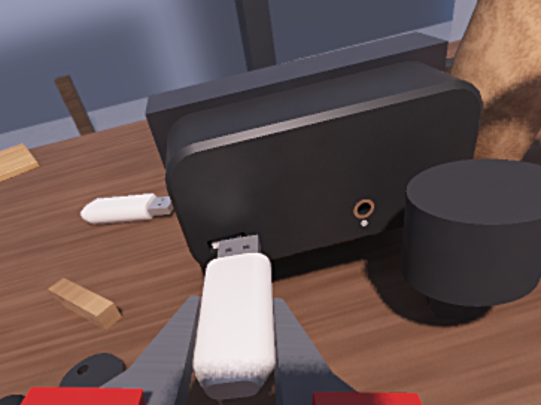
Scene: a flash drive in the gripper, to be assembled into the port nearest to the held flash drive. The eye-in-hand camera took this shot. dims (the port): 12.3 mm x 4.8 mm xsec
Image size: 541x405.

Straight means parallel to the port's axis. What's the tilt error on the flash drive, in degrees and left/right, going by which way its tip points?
9.0° right
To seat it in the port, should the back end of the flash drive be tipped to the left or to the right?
right
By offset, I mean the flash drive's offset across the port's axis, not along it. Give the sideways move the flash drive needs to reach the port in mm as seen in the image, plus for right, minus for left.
-3.8 mm
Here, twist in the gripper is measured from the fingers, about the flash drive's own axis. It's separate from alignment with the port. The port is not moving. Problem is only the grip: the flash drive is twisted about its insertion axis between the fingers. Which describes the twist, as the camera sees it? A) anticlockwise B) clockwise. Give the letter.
A
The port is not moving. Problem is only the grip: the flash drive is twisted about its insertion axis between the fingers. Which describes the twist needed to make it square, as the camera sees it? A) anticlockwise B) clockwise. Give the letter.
B
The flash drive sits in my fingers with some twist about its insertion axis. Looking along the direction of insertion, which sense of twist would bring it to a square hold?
Clockwise
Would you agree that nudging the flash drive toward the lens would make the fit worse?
Yes
